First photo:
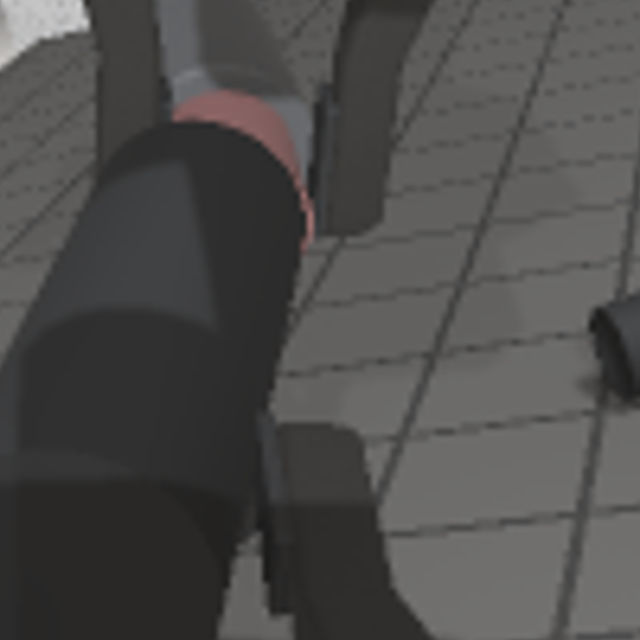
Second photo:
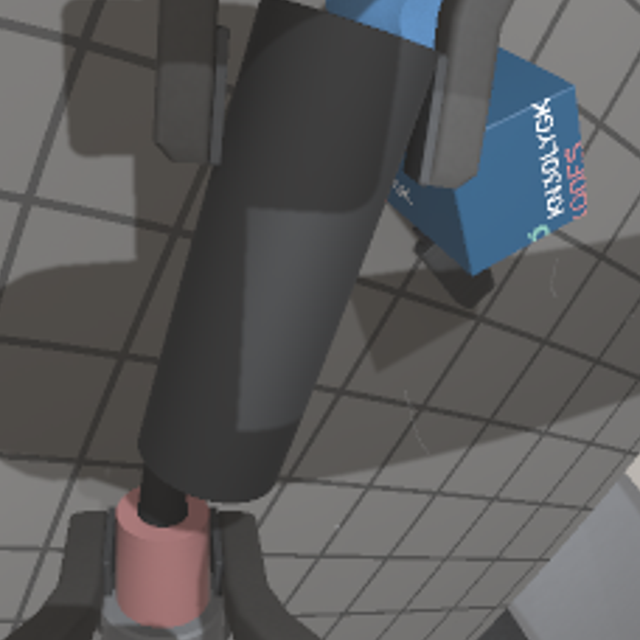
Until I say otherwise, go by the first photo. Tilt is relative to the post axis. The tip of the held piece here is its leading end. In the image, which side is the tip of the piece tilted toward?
Right
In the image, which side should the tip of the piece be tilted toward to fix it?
Left
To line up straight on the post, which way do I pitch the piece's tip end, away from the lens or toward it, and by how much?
Toward the lens, 4°
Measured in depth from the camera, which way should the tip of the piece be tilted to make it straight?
Toward the camera
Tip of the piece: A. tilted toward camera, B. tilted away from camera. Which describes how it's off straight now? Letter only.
B
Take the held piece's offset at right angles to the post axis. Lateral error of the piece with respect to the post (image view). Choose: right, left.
Left
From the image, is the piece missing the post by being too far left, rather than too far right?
Yes
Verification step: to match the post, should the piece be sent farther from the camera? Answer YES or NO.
YES
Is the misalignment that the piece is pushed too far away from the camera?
No
